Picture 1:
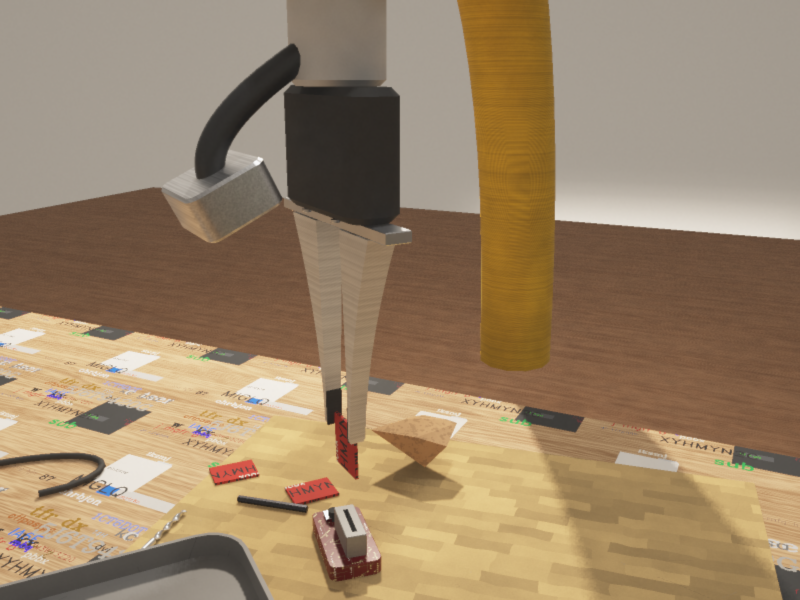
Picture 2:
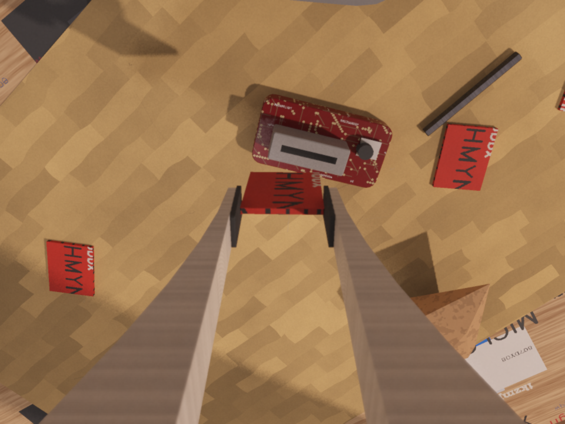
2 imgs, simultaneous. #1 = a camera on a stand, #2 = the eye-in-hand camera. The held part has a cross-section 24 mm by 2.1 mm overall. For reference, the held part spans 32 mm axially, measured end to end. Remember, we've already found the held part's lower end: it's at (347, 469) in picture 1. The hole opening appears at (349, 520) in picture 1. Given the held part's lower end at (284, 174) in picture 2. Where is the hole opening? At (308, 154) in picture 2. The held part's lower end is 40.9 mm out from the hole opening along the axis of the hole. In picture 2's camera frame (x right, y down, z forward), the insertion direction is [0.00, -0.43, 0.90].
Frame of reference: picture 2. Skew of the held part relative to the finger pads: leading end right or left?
right
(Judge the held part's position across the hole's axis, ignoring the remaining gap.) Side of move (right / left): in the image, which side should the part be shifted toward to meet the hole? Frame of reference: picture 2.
Right
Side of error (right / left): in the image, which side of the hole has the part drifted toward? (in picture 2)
Left
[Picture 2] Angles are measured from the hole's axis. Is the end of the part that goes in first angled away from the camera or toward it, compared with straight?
away
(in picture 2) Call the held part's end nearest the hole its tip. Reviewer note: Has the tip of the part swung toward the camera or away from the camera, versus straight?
The tip has swung 1.8° away from the camera.
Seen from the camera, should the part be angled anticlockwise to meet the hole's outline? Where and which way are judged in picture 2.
No
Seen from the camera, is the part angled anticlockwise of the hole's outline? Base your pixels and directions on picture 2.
Yes
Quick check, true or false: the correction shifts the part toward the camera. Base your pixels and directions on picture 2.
False
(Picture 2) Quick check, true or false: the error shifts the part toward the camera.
True
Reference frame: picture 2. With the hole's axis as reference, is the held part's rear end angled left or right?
left
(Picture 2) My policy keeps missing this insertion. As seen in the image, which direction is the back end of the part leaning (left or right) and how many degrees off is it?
Left, 1.6 degrees
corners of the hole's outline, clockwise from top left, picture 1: (342, 509), (347, 508), (357, 531), (352, 532)
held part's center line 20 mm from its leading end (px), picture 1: (346, 438)
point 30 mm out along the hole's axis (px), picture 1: (348, 475)
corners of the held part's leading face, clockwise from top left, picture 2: (250, 171), (319, 172), (319, 177), (250, 177)
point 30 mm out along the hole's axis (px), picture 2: (313, 179)
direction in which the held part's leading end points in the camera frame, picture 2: [0.03, -0.40, 0.92]
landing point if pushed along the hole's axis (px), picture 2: (284, 141)
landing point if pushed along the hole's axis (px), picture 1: (348, 532)
